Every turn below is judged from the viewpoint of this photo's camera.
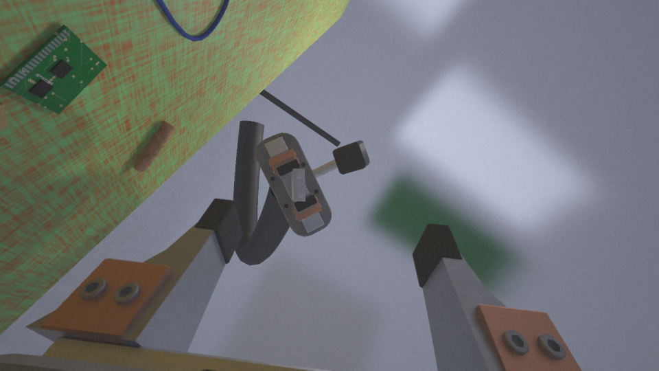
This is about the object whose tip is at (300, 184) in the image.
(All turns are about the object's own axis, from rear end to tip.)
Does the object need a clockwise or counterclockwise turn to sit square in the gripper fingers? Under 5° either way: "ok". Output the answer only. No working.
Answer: counterclockwise
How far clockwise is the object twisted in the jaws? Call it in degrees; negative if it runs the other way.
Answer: 24
